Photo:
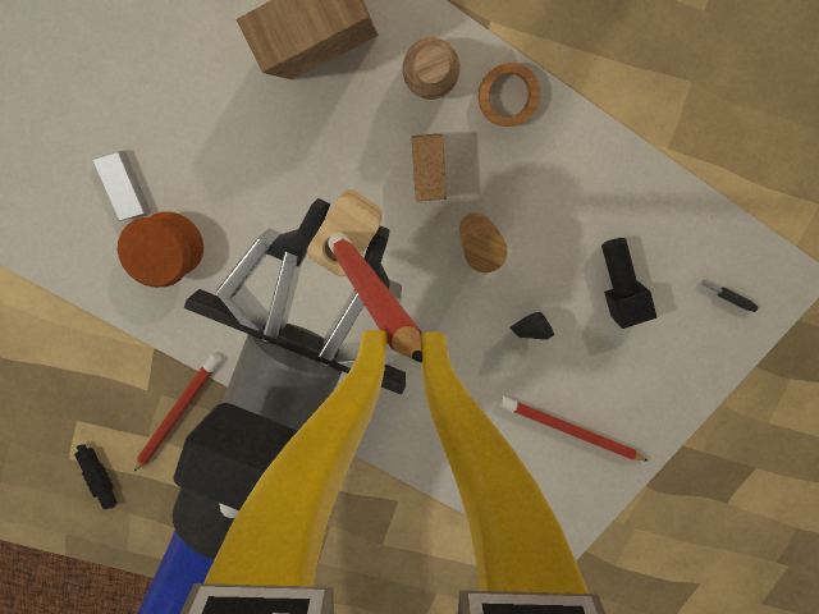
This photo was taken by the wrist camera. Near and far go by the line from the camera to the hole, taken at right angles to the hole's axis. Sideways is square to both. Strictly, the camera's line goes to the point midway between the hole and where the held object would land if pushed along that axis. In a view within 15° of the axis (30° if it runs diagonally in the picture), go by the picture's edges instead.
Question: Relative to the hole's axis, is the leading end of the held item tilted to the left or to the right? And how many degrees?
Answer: 13.7 degrees left
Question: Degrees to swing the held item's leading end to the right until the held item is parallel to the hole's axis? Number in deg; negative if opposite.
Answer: 13.7
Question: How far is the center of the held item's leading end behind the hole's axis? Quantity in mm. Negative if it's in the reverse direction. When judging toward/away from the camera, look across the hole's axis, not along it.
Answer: -4
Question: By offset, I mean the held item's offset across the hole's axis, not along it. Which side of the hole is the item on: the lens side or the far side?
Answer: the lens side
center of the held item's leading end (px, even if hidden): [338, 242]
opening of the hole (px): [337, 249]
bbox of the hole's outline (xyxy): [324, 237, 350, 262]
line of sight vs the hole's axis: 15.7 degrees
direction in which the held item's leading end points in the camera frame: [-0.27, -0.32, 0.91]
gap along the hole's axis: 2 mm
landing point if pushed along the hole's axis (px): [338, 241]
